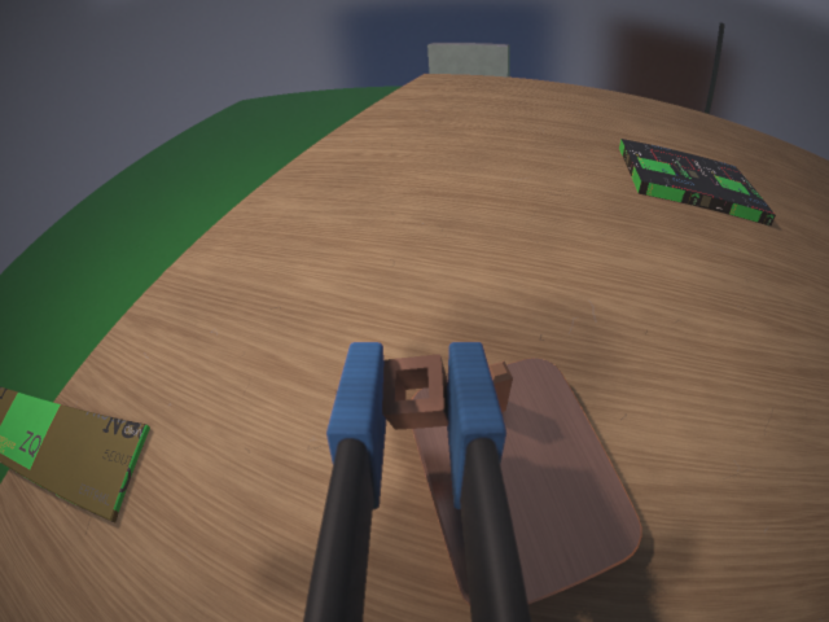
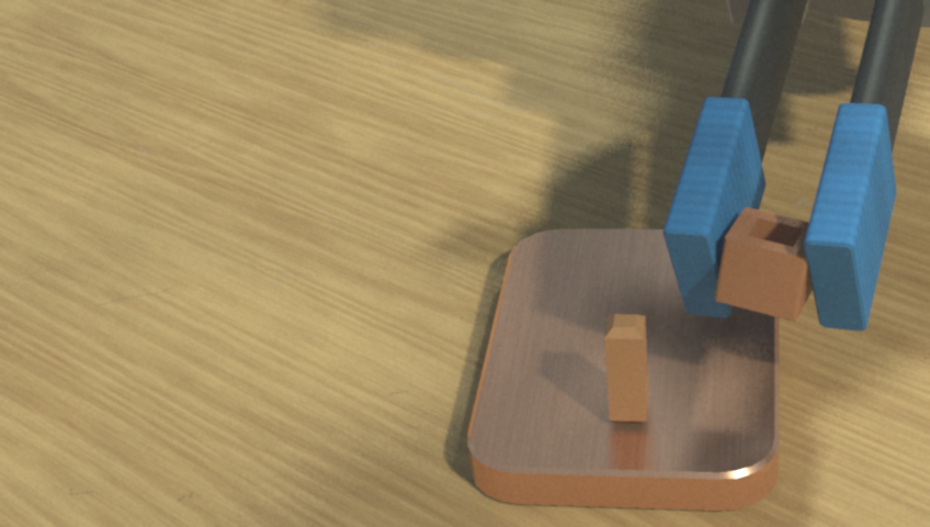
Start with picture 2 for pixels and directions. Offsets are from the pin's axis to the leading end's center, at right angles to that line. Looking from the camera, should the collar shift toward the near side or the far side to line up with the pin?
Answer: Near side
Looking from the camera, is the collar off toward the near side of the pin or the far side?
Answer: Far side
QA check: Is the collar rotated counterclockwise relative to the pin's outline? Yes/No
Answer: No
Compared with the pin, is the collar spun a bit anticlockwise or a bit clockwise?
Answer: clockwise
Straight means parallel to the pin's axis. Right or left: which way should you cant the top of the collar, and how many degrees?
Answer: Left, 9 degrees
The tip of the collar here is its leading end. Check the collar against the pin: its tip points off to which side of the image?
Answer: Left
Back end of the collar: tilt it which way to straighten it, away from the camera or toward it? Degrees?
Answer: Toward the camera, 8°
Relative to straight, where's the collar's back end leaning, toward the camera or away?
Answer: It's leaning away from the camera.
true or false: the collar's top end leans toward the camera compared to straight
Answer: false
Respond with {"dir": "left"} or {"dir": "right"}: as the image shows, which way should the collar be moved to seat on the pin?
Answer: {"dir": "left"}
